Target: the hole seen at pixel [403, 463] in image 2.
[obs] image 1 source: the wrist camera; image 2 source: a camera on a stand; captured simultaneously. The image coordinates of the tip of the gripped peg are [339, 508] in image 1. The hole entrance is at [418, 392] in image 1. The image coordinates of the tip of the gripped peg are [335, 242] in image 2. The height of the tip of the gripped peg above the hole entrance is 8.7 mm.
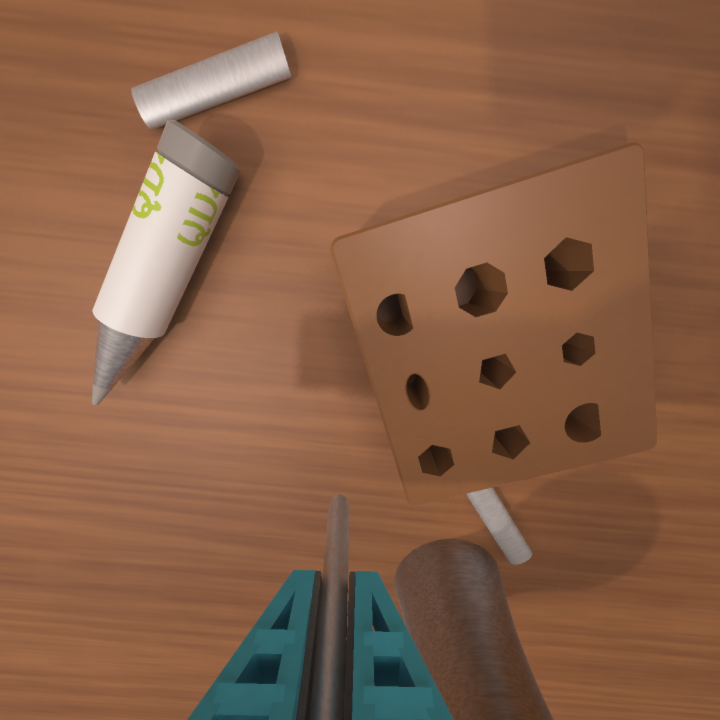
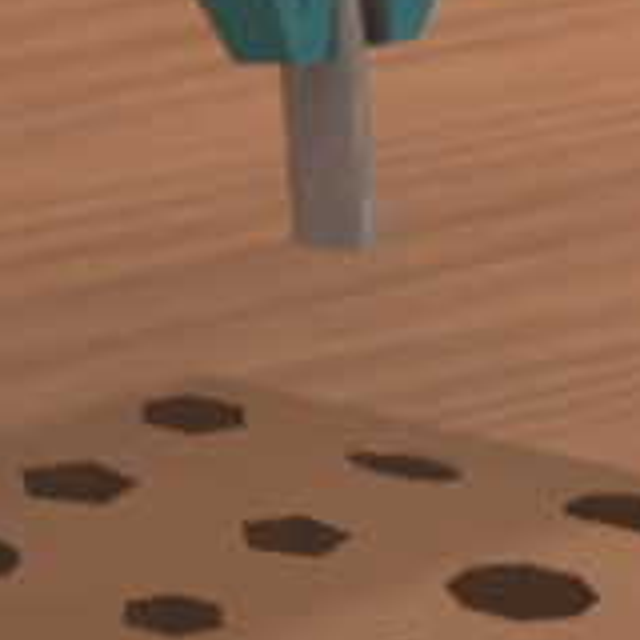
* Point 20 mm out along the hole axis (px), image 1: [435, 431]
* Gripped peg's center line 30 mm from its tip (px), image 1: [330, 662]
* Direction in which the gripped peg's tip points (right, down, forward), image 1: [-0.01, -0.43, 0.90]
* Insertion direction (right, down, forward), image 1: [0.01, -0.27, 0.96]
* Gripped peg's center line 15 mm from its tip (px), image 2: [323, 82]
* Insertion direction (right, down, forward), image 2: [-0.05, 0.93, 0.36]
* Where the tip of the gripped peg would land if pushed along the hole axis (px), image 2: [330, 331]
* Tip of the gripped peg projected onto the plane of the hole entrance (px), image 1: [341, 485]
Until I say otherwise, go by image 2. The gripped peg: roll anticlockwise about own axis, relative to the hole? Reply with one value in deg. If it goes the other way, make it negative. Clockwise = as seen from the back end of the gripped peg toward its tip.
-17
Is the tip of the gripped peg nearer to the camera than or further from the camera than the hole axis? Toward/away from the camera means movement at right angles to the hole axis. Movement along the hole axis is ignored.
Further
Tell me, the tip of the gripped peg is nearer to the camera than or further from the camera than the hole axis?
Further
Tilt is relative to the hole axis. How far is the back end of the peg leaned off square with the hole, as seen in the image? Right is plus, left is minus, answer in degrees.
-8°
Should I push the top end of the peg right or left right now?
Right
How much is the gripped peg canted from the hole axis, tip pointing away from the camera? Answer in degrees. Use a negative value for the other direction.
-6
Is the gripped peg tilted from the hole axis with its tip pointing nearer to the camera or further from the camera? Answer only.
Nearer
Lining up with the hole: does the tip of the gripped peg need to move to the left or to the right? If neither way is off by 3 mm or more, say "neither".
Right
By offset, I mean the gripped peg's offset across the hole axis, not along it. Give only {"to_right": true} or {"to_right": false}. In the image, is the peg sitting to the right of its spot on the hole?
{"to_right": false}
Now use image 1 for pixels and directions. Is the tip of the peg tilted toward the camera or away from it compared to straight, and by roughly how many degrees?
Toward the camera, 9°
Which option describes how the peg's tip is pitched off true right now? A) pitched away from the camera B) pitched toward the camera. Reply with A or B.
B
